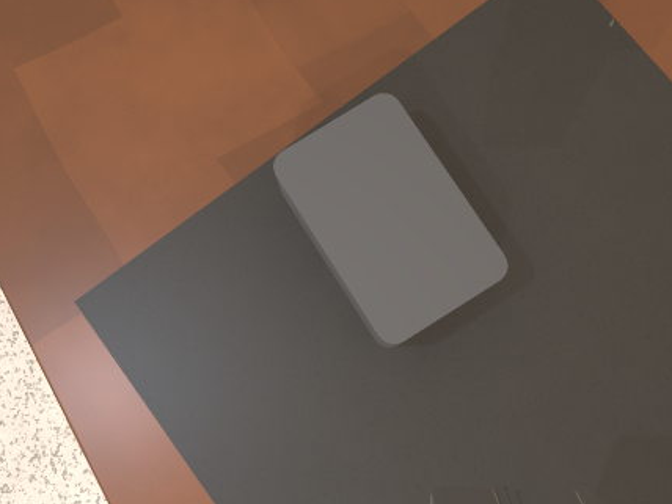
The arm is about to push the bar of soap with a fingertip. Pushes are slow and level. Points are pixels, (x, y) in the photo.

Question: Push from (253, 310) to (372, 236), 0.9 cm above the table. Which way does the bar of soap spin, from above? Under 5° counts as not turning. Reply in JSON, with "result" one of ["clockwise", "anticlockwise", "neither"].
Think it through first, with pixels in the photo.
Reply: In the photo, it goes mostly right.
The center of mass is at (386, 223).
The push's line passes through the center of mass.
Pushing right, through the center of mass, slides it with almost no turn.
Answer: {"result": "neither"}
